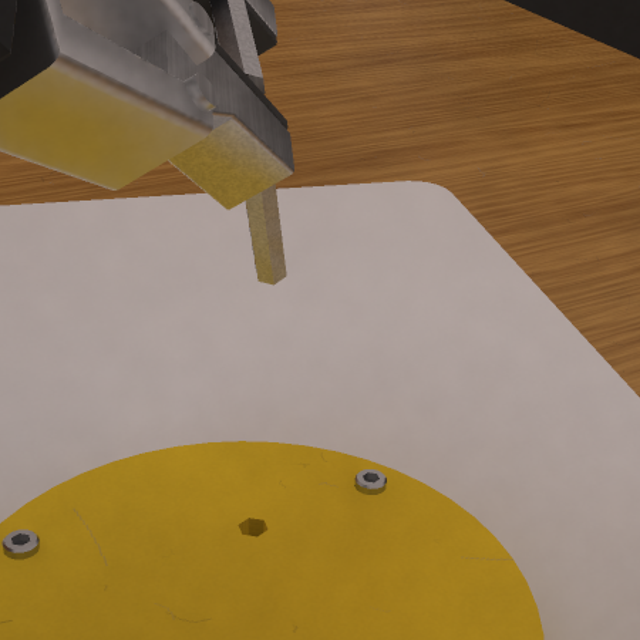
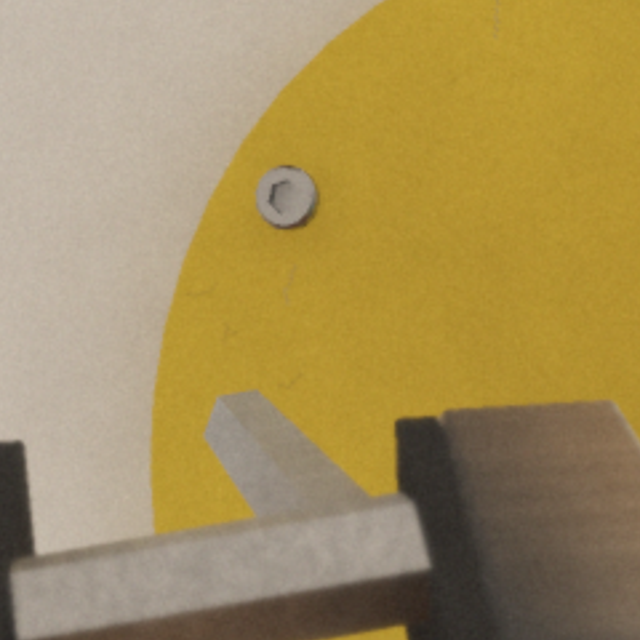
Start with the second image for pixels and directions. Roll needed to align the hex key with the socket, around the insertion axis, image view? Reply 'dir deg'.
ccw 8

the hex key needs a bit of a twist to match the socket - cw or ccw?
ccw

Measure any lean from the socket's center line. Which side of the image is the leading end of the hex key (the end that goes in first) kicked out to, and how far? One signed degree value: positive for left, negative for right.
23°

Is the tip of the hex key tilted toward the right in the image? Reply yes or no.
no

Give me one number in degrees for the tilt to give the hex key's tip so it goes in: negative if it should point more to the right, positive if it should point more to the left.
-23°

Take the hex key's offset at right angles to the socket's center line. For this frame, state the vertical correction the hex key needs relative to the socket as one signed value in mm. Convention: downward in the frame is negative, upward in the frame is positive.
-2.0 mm

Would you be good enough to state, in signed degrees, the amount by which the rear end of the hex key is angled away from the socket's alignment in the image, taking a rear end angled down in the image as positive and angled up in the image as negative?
+7°

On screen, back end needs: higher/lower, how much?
Higher, 7°

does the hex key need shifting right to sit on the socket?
yes
